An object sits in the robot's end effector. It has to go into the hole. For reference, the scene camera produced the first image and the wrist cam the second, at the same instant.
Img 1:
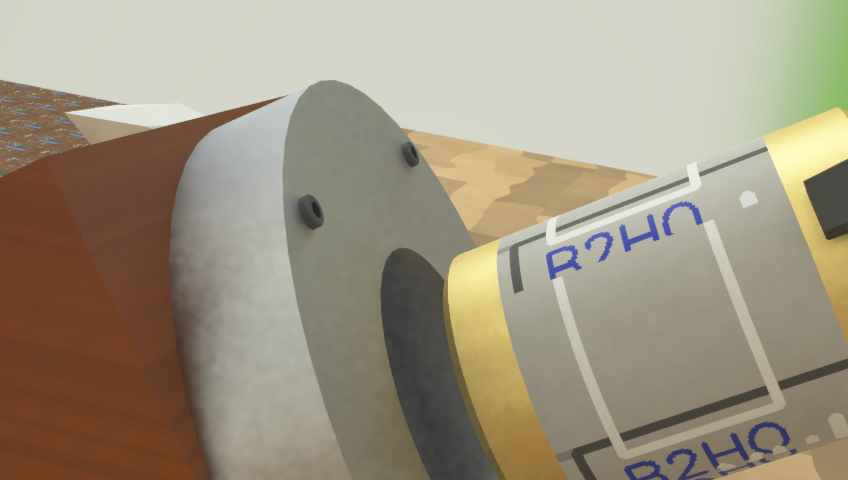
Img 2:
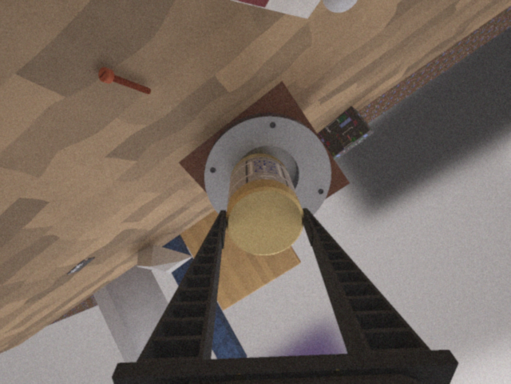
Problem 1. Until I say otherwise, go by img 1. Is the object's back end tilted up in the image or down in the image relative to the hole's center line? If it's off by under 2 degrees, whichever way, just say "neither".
neither

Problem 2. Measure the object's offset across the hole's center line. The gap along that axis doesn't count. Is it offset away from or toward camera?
Away

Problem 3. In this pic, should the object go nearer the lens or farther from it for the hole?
Nearer
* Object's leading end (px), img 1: [501, 391]
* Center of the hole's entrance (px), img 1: [456, 398]
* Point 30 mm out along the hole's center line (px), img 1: [598, 348]
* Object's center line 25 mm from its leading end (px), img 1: [617, 350]
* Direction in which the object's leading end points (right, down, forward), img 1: [-0.89, 0.36, 0.27]
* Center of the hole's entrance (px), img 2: [267, 176]
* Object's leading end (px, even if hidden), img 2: [259, 181]
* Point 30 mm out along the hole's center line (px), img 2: [269, 189]
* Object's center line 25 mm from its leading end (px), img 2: [261, 191]
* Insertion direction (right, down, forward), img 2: [-0.04, -0.42, 0.91]
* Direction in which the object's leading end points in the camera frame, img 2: [-0.04, -0.42, 0.91]
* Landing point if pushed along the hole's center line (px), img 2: [259, 178]
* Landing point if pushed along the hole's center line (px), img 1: [470, 401]
